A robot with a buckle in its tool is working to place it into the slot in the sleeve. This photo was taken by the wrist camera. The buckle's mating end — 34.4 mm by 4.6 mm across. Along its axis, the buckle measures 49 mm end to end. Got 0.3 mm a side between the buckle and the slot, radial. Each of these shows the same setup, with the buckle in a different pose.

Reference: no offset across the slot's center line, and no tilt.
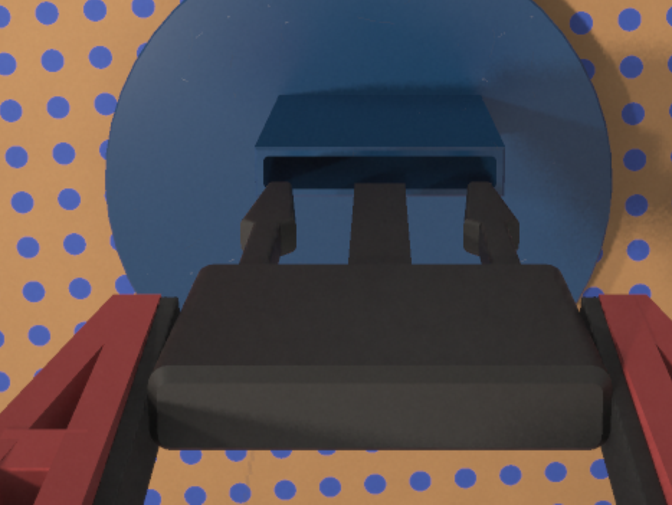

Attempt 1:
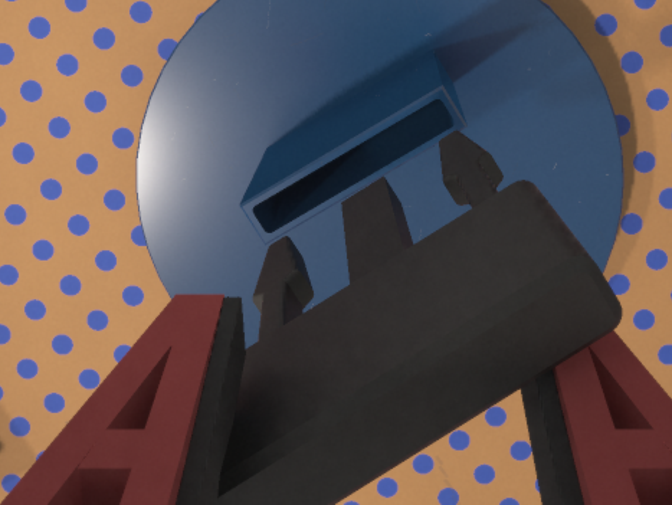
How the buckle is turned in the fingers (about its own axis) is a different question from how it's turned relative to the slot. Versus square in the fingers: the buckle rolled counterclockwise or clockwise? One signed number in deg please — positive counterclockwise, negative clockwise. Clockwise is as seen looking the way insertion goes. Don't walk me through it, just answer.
31
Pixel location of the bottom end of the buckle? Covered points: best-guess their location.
(371, 201)
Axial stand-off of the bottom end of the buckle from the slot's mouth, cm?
1.71 cm

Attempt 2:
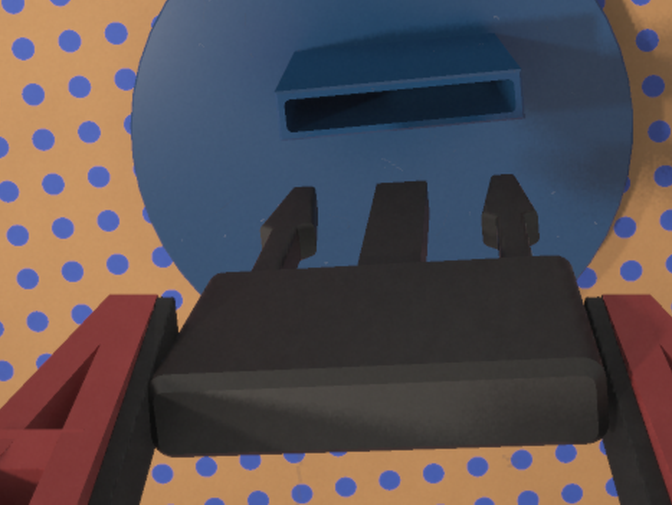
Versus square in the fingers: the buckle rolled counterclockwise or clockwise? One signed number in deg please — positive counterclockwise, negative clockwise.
5
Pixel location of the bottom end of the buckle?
(403, 196)
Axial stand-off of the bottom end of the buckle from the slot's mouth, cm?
Can't tell exactly when looking along the axis: about 0.20 to 1.70 cm. A side view would settle it.

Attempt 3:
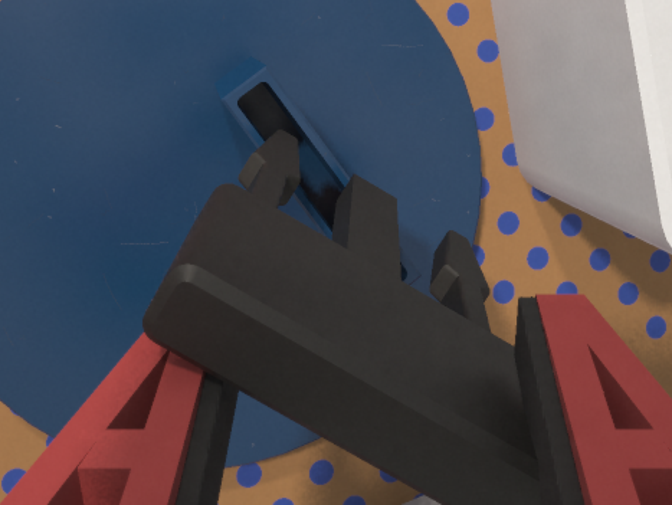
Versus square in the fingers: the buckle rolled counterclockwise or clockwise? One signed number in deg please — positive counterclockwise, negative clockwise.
-31
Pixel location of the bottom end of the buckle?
(366, 198)
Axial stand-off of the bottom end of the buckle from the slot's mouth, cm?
Can't tell exactly when looking along the axis: about 0.00 to 0.60 cm. A side view would settle it.

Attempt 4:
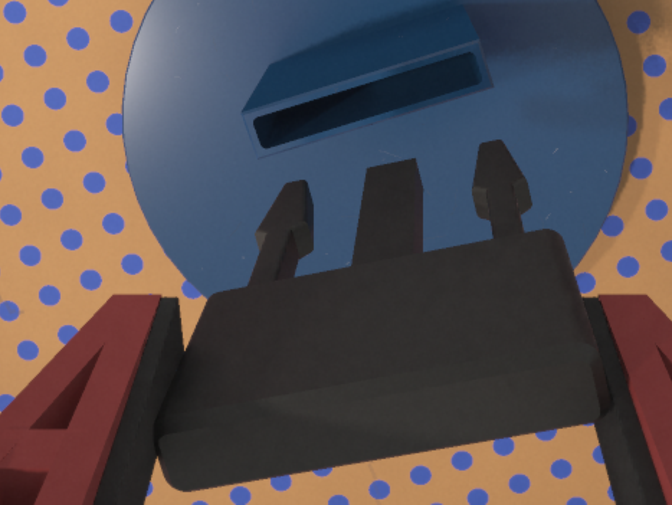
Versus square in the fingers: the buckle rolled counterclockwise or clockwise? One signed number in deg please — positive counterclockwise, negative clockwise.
14
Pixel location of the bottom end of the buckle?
(395, 176)
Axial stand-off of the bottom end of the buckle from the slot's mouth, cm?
1.20 cm

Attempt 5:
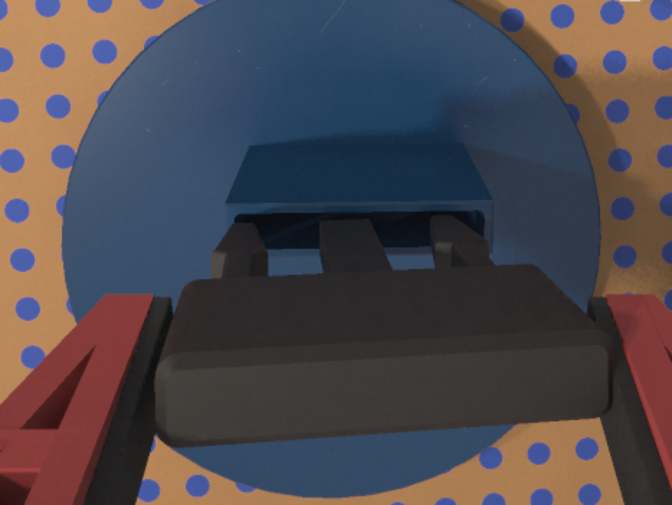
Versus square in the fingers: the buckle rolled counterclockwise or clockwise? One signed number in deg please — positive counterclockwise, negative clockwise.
1
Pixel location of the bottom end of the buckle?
(344, 235)
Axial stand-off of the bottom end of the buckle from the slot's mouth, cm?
0.17 cm

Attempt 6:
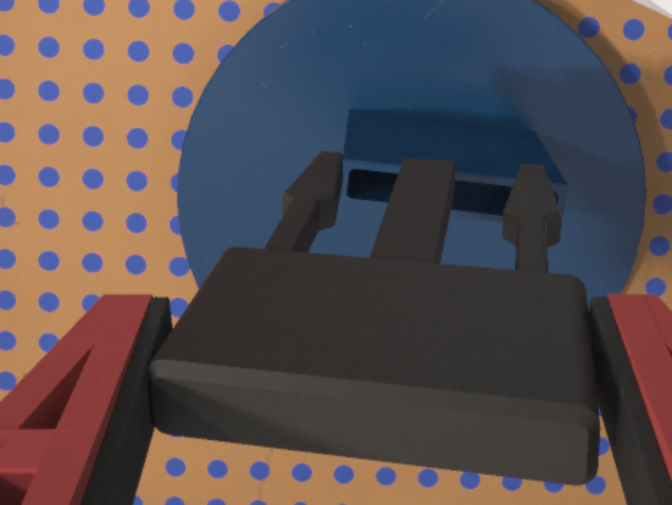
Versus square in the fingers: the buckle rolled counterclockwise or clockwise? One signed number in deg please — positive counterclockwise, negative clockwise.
1
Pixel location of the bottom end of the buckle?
(429, 173)
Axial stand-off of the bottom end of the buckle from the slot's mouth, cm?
2.37 cm

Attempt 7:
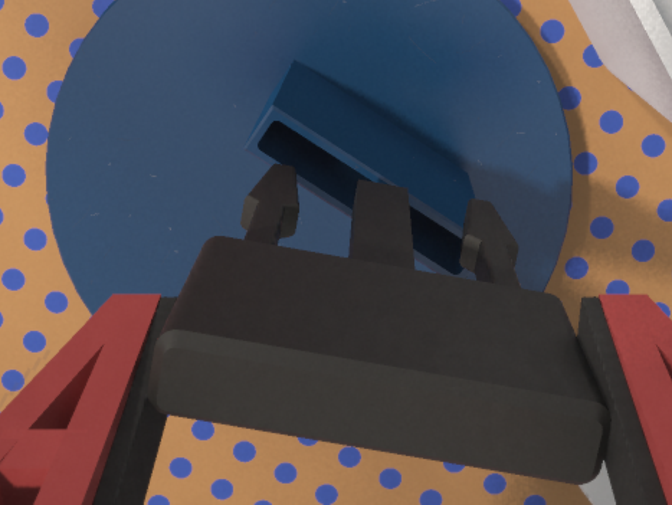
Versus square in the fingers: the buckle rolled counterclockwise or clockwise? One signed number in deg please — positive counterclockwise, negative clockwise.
-10
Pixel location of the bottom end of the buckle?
(379, 198)
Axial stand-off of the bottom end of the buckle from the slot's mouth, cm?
0.47 cm
